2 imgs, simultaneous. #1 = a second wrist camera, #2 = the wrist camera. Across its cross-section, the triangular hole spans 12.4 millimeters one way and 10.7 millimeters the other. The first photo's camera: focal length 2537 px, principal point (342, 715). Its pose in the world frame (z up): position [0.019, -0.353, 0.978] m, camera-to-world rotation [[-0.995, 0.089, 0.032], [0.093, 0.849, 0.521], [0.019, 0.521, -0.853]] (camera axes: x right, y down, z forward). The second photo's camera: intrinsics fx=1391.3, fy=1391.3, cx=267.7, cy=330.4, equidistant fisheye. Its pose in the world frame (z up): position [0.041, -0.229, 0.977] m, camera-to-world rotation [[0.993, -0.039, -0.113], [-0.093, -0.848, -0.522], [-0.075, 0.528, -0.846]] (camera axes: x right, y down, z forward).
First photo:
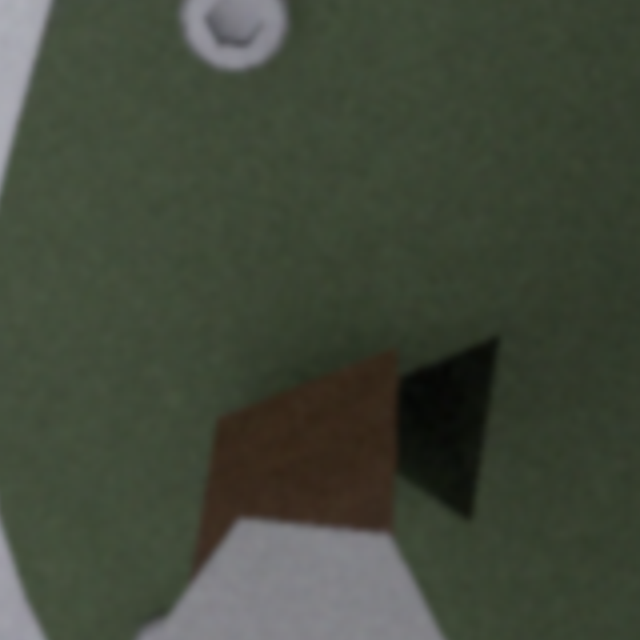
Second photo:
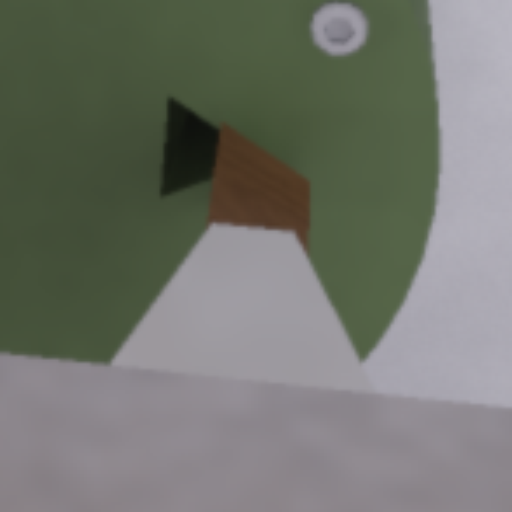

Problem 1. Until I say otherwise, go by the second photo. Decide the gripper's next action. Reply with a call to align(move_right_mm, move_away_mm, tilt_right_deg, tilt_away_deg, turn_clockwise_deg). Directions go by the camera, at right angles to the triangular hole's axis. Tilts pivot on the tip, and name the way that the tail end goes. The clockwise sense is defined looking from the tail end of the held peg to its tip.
align(-5.8, 0.3, -3, 1, 0)
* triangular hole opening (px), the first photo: (426, 425)
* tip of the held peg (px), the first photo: (329, 430)
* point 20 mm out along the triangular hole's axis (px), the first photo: (444, 588)
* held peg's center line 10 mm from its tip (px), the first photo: (323, 509)
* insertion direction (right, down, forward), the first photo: [-0.02, -0.52, 0.85]
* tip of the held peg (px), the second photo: (247, 173)
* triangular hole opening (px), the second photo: (197, 151)
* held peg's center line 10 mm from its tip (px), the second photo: (243, 216)
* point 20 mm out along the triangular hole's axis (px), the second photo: (171, 238)
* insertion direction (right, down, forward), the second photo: [0.08, -0.53, 0.85]
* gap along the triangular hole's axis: 2.9 mm
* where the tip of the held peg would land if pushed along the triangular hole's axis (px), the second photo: (250, 162)
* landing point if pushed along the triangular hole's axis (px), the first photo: (329, 409)
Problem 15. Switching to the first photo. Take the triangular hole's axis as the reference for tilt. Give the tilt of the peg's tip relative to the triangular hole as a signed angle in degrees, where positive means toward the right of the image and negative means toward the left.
+3°
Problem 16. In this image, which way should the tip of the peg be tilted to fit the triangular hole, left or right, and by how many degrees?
Left, 3 degrees
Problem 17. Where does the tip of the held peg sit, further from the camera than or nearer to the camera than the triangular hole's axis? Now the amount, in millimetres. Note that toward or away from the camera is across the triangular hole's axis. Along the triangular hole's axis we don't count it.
1.5 mm nearer
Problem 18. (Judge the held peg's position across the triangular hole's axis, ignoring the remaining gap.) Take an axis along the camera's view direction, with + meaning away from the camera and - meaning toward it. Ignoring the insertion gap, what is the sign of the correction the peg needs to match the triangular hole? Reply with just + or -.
+
